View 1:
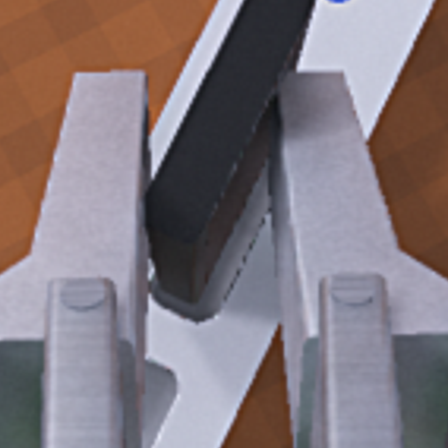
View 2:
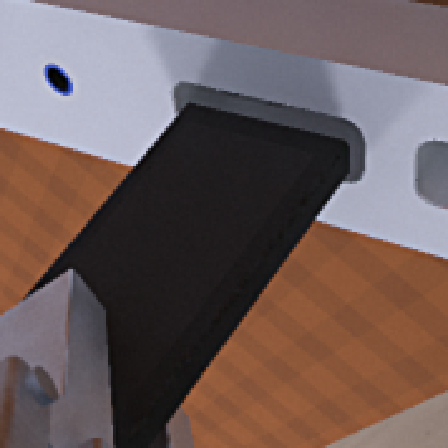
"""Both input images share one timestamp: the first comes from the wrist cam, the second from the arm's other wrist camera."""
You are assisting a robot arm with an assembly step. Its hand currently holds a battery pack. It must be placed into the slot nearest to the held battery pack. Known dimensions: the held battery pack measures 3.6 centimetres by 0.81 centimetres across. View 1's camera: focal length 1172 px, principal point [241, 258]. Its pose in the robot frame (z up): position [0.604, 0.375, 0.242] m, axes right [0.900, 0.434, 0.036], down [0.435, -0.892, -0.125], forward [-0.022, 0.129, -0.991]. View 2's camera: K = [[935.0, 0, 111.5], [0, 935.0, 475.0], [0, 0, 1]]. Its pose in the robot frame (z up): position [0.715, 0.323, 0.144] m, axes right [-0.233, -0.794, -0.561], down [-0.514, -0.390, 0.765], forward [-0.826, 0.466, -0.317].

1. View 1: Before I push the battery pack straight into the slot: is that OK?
Yes. It's lined up and straight, so push it straight in.
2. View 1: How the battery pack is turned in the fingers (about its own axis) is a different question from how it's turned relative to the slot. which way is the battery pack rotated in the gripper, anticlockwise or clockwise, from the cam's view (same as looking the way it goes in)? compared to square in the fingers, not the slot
clockwise
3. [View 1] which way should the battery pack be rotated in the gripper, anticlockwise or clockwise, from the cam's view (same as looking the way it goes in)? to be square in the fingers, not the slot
anticlockwise
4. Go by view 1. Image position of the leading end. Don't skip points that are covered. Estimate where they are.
[217, 214]
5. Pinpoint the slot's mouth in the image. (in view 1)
[224, 216]
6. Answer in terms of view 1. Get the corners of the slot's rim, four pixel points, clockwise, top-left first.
[238, 105], [303, 136], [209, 329], [142, 297]
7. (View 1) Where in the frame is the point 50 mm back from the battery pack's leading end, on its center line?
[222, 160]
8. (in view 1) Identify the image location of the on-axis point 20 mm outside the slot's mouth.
[226, 197]
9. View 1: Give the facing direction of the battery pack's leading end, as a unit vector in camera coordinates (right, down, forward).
[-0.04, 0.13, 0.99]
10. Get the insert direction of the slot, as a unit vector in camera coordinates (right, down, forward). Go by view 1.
[-0.04, 0.13, 0.99]
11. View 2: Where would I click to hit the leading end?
[265, 137]
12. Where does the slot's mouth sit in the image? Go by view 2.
[264, 131]
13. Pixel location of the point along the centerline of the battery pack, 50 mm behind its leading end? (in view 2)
[123, 319]
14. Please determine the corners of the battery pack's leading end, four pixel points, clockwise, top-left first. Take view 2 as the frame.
[185, 101], [349, 141], [350, 175], [192, 134]
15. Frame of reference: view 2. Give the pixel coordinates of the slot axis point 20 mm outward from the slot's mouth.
[210, 200]
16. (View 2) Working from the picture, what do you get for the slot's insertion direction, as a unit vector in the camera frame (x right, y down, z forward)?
[0.56, -0.76, 0.32]
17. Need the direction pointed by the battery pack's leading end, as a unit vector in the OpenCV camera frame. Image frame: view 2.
[0.56, -0.76, 0.32]
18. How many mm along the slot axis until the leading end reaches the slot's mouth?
0 mm
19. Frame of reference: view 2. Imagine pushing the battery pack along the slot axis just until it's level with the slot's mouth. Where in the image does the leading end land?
[266, 136]
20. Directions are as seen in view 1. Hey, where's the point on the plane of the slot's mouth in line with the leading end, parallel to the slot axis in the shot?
[217, 214]
